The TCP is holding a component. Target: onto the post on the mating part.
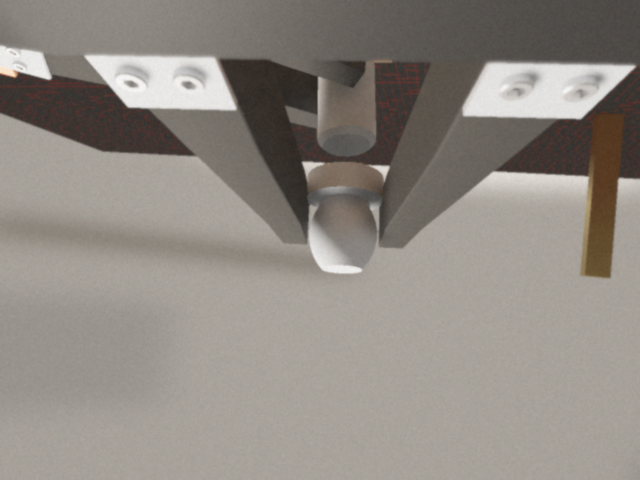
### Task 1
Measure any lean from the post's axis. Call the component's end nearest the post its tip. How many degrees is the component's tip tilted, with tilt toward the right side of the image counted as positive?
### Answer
3°
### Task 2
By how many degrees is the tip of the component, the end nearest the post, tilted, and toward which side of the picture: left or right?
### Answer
3° to the right
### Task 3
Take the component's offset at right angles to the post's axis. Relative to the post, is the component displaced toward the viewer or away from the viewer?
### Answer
Away from the viewer
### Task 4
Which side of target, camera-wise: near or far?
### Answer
Far.
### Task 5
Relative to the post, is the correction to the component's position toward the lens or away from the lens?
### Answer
Toward the lens
